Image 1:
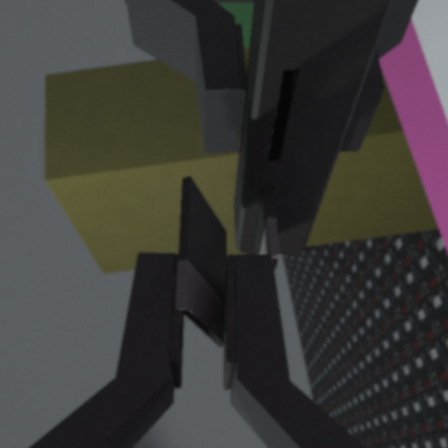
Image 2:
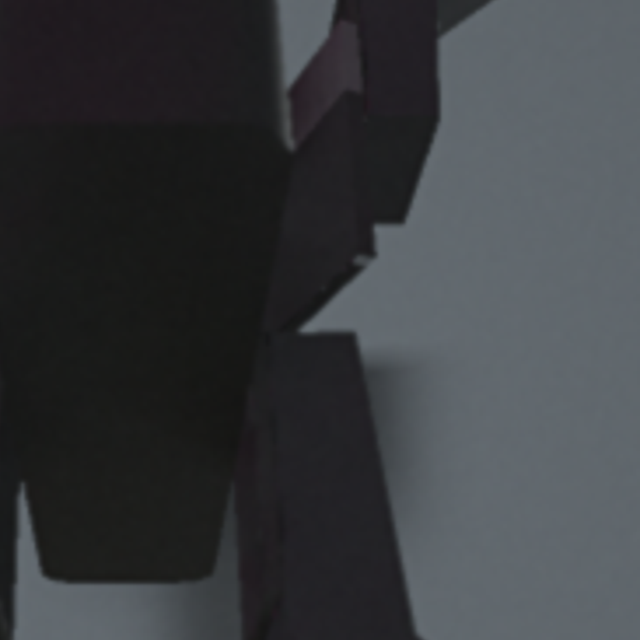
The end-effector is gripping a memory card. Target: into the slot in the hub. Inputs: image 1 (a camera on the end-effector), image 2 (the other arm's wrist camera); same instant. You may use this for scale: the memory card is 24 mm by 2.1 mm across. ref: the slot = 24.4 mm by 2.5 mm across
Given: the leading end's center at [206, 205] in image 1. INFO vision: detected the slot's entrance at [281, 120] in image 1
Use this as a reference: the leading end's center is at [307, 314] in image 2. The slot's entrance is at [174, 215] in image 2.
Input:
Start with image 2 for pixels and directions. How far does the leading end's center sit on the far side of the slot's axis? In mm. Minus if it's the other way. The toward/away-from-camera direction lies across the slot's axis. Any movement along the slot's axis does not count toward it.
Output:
25.2
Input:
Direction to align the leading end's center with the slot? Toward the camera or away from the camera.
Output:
toward
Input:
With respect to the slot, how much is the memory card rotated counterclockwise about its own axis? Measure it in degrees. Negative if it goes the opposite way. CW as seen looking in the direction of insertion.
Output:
22
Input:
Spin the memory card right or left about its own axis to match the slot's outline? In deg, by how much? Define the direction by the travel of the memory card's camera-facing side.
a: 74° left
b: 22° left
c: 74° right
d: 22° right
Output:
b
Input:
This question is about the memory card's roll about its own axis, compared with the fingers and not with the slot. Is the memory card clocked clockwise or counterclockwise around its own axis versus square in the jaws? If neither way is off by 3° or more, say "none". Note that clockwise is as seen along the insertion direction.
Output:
counterclockwise
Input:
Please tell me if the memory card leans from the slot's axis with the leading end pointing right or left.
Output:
left
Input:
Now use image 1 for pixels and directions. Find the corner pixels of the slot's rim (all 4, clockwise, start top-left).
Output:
[284, 70], [298, 70], [279, 161], [267, 161]
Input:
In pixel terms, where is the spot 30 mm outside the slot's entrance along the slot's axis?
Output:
[297, 244]
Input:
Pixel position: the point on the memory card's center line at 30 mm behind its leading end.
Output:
[204, 320]
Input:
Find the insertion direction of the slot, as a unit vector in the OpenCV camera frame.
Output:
[-0.01, -0.87, 0.49]
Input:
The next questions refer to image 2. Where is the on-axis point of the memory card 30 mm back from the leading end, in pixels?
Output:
[296, 102]
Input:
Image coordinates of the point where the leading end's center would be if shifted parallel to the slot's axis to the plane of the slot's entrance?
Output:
[310, 345]
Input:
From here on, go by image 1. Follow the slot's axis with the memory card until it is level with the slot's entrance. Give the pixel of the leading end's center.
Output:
[205, 193]
